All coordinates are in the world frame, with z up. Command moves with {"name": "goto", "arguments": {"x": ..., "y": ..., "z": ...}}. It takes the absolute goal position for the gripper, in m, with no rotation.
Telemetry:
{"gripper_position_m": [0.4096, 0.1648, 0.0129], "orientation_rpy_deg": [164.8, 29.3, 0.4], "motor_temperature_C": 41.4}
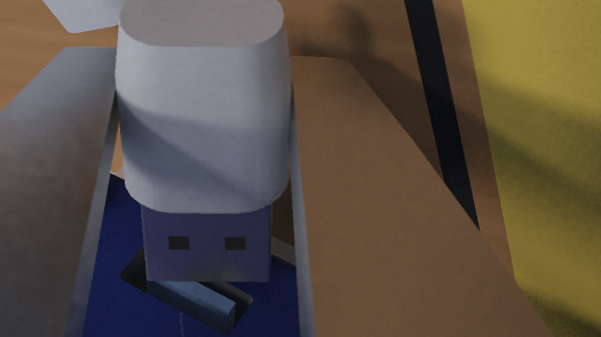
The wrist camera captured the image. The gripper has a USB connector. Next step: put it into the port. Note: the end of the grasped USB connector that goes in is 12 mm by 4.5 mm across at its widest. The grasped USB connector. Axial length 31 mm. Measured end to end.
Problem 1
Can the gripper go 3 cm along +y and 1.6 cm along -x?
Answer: {"name": "goto", "arguments": {"x": 0.3936, "y": 0.1948, "z": 0.0129}}
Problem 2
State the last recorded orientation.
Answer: [164.8, 29.3, 0.4]
